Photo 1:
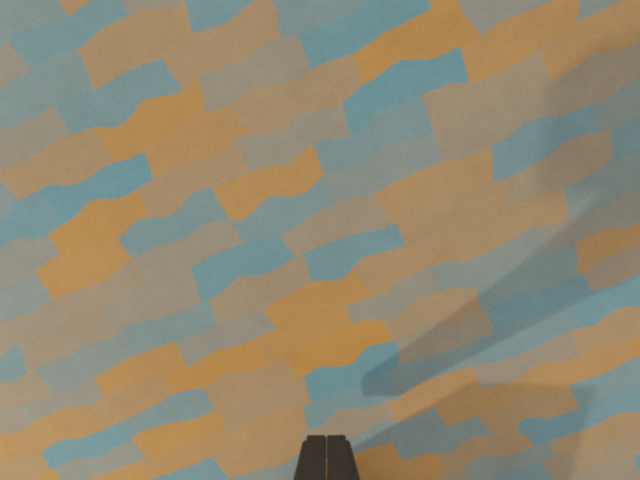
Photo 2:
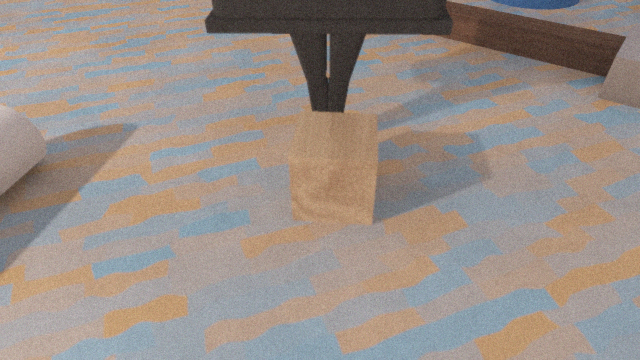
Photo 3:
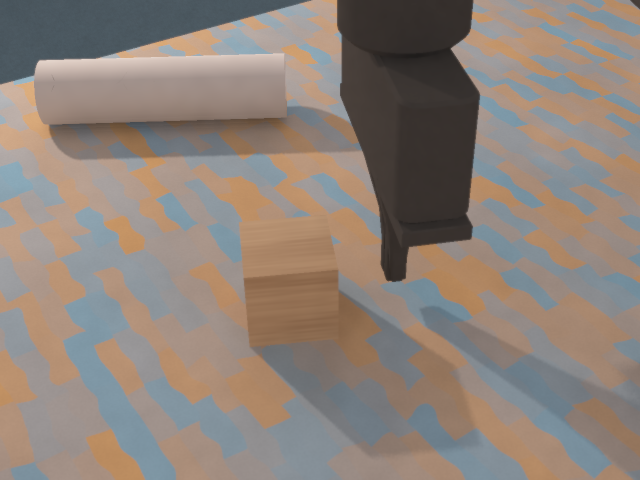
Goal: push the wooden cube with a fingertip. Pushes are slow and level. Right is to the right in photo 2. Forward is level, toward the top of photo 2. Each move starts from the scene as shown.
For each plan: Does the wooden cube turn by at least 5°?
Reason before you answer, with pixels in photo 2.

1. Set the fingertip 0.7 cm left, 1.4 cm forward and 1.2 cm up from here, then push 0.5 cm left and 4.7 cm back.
Center of mass: [335, 167]
Path: [314, 91] to [302, 144]
Looking along the push, its line passes 1.5 cm right of the center of mass.
Pushing on the right turns it counterclockwise.
Answer: Yes.

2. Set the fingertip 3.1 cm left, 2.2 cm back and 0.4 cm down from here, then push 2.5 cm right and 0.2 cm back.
Center of mass: [335, 167]
Path: [263, 159] to [315, 161]
Looking along the push, its line passes 1.6 cm left of the center of mass.
Pushing on the left turns it clockwise.
Answer: Yes.

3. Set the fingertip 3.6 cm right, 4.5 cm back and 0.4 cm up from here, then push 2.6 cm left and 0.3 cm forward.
Center of mass: [335, 167]
Path: [414, 175] to [352, 172]
The line of the push goes through the center of mass.
That leaves almost no lever to turn it.
Answer: No.

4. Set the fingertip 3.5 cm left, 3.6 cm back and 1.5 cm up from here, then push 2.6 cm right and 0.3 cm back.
Center of mass: [335, 167]
Path: [245, 142] to [307, 145]
Looking along the push, its line passes 0.1 cm left of the center of mass.
That leaves almost no lever to turn it.
Answer: No.

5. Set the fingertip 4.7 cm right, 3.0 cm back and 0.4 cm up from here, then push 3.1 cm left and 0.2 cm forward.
Center of mass: [335, 167]
Path: [435, 152] to [364, 151]
Looking along the push, its line passes 1.4 cm right of the center of mass.
Pushing on the right turns it counterclockwise.
Answer: Yes.

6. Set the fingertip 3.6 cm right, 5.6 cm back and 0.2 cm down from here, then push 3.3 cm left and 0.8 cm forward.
Center of mass: [335, 167]
Path: [419, 204] to [337, 192]
Looking along the push, its line passes 0.7 cm left of the center of mass.
Pushing on the left turns it clockwise.
Answer: Yes.
